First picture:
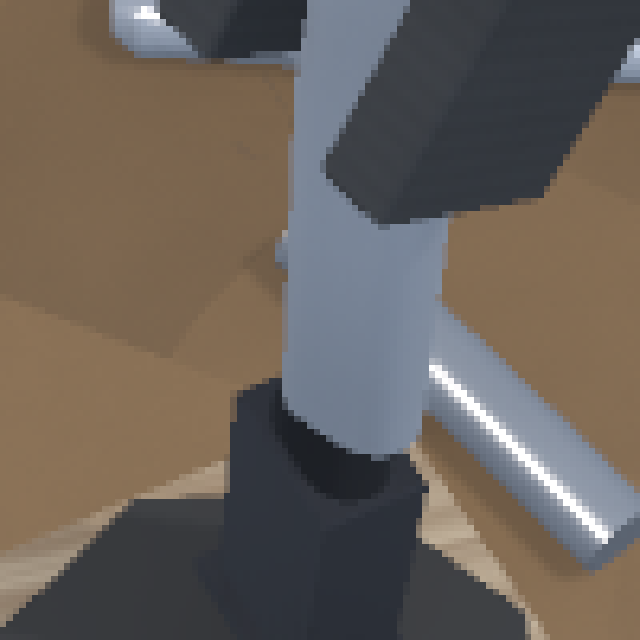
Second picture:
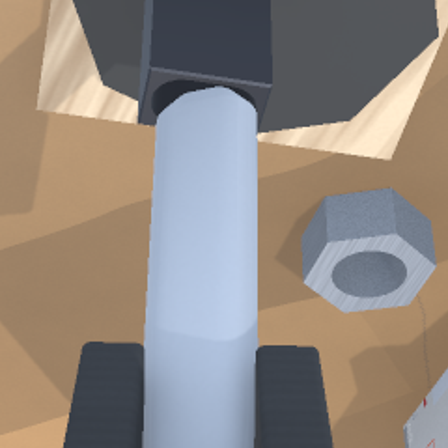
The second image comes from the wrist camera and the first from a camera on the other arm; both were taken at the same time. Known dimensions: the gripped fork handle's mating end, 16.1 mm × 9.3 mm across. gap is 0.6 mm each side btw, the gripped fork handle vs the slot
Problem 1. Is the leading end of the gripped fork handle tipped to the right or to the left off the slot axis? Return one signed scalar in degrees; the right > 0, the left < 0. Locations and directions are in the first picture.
2
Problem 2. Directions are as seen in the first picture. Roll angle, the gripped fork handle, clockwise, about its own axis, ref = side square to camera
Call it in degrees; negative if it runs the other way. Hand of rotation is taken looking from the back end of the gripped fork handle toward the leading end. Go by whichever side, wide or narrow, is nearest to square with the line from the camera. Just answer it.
28
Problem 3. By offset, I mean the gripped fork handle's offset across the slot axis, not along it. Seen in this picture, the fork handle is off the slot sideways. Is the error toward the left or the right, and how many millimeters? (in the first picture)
Toward the right, 2 mm
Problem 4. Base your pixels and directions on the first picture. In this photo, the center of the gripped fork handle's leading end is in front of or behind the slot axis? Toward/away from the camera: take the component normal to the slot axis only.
Behind
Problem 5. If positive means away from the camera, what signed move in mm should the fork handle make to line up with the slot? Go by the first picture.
-1 mm
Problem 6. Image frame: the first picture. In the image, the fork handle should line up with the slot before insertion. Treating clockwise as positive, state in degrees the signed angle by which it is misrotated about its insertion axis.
-28°
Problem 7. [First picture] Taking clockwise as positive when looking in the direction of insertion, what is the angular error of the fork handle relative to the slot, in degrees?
-28°
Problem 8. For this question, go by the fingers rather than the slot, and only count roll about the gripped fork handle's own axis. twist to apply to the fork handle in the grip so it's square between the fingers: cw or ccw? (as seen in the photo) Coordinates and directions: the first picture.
cw
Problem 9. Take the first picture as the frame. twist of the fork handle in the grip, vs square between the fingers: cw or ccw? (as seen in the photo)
ccw
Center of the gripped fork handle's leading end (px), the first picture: [350, 424]
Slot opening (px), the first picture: [331, 437]
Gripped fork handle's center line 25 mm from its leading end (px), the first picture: [362, 288]
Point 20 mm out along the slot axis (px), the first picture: [348, 325]
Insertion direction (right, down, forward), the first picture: [-0.04, 0.52, 0.85]
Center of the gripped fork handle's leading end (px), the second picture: [206, 101]
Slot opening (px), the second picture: [203, 106]
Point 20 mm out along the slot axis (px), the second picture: [201, 198]
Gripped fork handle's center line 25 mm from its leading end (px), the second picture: [203, 225]
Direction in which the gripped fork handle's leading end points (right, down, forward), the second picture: [0.03, -0.79, 0.61]
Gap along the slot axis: 1 mm
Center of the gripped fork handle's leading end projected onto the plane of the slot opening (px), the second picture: [207, 96]
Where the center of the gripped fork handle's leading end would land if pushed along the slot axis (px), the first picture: [349, 430]
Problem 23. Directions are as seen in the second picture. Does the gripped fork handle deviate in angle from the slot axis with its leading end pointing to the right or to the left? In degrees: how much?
0°
